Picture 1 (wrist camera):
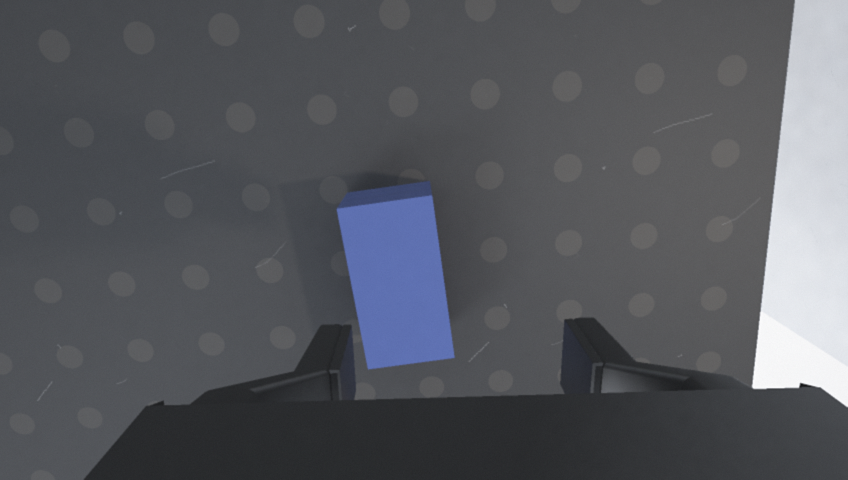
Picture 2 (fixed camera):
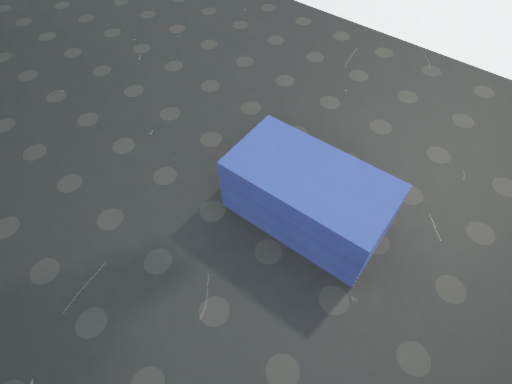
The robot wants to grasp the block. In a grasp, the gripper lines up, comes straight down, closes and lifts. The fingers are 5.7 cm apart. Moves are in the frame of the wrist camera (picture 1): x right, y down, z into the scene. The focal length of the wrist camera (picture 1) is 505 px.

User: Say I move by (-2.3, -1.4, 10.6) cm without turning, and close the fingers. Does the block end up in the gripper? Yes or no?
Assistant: Yes

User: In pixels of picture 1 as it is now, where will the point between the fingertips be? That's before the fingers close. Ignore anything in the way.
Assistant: (395, 275)
